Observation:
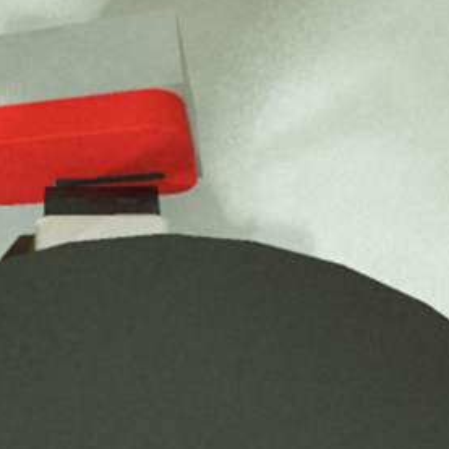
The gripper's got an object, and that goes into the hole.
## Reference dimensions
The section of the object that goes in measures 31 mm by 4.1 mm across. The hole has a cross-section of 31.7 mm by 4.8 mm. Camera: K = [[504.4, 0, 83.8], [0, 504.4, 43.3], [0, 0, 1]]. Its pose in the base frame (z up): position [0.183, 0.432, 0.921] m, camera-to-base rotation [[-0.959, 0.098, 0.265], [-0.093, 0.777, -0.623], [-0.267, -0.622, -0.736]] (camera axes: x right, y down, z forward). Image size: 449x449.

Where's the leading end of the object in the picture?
[101, 188]

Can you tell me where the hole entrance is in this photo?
[107, 180]

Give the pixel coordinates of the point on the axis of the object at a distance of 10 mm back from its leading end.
[102, 225]

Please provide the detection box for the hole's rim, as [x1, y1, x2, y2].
[51, 171, 166, 187]

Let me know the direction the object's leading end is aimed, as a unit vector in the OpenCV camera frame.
[-0.01, -0.80, 0.60]

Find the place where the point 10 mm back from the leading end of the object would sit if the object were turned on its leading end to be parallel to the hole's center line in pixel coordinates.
[100, 224]

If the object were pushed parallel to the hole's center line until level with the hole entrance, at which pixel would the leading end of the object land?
[101, 179]

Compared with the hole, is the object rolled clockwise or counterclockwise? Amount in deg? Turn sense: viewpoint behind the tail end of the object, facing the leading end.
clockwise, 16°

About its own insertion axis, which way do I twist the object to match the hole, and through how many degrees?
Counterclockwise, through 16 degrees.

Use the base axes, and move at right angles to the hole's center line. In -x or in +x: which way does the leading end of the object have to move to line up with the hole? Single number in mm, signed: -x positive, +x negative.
+1.7

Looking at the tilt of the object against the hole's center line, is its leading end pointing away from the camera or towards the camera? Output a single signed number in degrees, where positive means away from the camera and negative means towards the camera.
-3

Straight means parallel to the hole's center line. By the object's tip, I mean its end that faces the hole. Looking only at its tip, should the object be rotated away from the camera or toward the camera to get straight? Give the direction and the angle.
Away from the camera, 3°

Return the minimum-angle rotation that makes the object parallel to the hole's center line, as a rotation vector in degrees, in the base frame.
[4, 0, -2]

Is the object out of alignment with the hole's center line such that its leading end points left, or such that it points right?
left

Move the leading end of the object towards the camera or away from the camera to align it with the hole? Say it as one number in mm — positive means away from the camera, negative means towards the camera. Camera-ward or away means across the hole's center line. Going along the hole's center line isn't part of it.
+0.2

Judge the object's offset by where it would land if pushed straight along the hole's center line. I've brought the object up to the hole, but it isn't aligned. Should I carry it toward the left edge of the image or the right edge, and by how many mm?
The right edge, 1.8 mm

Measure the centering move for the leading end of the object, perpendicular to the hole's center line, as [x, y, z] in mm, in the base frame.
[-1.7, -0.1, -0.6]
